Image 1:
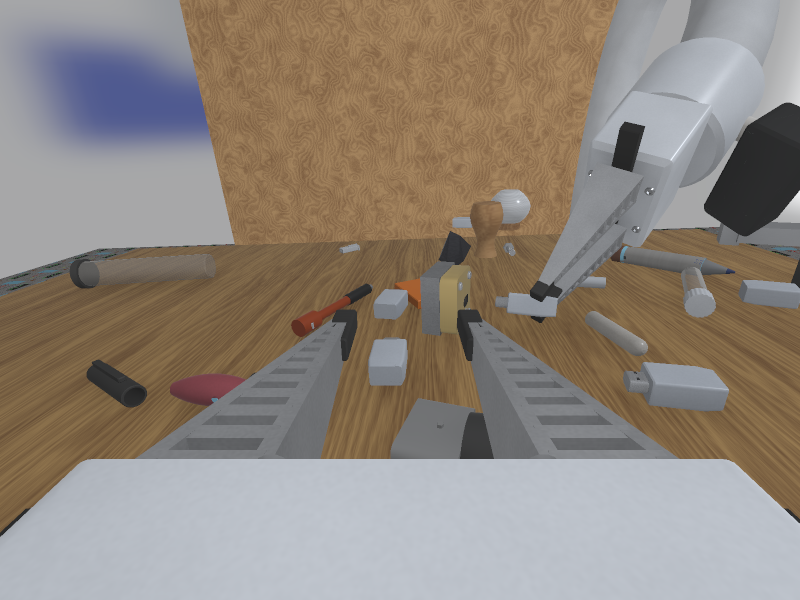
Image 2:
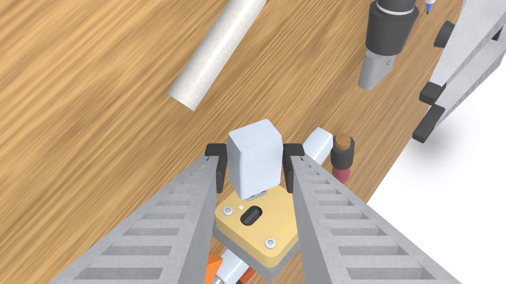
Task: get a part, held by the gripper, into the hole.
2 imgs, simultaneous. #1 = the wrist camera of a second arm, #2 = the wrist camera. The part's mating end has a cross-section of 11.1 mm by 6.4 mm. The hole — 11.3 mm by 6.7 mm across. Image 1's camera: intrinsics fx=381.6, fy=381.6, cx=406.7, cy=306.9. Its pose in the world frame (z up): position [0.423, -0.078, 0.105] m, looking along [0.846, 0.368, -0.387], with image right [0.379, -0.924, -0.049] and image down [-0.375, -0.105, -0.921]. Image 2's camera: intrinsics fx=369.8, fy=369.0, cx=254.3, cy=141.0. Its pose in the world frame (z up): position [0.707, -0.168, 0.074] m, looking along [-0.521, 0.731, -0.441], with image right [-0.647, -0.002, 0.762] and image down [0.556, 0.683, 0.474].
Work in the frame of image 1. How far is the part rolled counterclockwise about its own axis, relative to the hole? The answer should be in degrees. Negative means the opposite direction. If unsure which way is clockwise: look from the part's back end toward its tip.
-22
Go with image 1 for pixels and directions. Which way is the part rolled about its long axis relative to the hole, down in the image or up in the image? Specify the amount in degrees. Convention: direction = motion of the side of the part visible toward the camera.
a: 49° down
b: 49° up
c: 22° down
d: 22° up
d
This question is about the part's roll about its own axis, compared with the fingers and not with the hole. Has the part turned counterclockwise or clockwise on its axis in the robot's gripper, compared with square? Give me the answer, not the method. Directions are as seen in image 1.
Counterclockwise
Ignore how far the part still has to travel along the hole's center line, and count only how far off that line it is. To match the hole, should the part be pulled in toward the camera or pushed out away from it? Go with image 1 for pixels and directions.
Pushed out
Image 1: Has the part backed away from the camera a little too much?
No
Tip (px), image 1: [496, 301]
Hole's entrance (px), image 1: [465, 300]
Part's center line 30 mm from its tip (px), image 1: [549, 306]
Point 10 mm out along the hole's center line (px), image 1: [481, 302]
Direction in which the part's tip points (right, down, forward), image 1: [-0.92, -0.11, 0.38]
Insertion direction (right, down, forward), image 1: [-0.92, -0.10, 0.37]
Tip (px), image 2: [254, 192]
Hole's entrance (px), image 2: [251, 215]
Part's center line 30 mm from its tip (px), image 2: [254, 142]
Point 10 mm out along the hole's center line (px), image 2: [251, 203]
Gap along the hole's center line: 19.0 mm
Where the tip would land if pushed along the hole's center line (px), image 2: [254, 217]
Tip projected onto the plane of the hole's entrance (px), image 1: [465, 298]
